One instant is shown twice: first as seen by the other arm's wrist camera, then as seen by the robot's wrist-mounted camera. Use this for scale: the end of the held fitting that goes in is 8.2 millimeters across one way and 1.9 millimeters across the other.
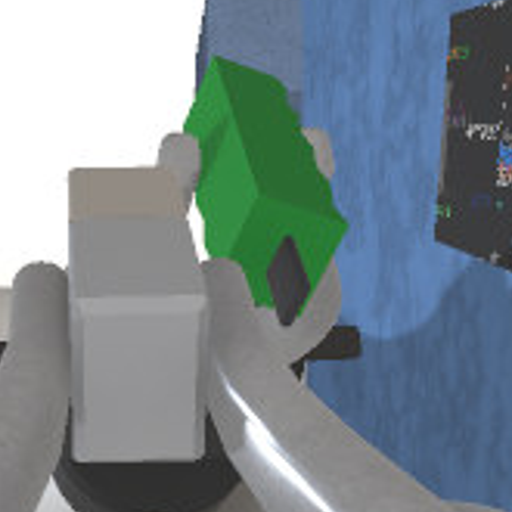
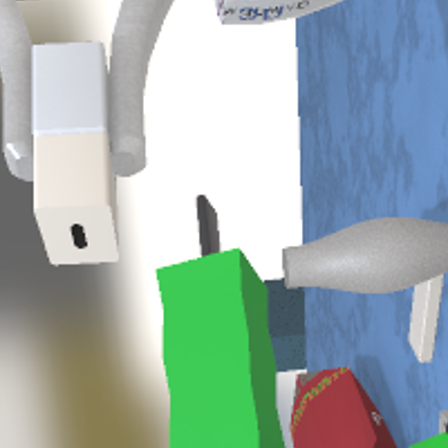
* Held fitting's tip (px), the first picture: (295, 305)
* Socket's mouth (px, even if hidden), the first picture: (121, 238)
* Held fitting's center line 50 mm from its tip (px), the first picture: (251, 169)
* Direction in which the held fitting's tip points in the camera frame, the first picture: [0.00, 0.49, -0.87]
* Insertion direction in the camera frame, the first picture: [0.02, 0.45, -0.89]
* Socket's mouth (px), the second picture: (78, 236)
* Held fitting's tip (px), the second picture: (206, 205)
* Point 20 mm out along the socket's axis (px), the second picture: (81, 326)
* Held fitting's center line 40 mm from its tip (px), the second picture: (226, 408)
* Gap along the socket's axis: 2.8 mm
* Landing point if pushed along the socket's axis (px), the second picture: (205, 192)
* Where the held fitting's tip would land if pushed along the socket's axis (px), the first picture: (299, 315)

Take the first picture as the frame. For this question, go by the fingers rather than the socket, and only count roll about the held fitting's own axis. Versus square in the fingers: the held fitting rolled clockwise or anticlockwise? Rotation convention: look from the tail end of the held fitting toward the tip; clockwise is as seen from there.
Anticlockwise

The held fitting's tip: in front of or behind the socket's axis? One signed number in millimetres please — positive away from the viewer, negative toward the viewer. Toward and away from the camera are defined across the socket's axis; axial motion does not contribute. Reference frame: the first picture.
+19.3

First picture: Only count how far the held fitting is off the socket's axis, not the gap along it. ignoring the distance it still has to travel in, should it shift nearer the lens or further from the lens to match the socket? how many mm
nearer the lens, 19.3 mm

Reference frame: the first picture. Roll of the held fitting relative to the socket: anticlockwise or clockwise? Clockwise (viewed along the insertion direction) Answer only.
Anticlockwise

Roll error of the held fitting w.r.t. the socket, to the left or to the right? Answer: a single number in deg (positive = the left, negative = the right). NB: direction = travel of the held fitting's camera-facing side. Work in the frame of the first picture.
-21.0

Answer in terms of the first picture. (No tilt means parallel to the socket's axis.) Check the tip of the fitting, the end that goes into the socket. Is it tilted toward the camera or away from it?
Away from it

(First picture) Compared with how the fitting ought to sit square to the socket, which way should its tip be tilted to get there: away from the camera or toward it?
Toward it

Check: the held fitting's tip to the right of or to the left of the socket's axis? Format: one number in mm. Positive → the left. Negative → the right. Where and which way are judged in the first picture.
-21.2

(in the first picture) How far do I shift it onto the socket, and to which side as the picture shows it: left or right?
21.2 mm to the left
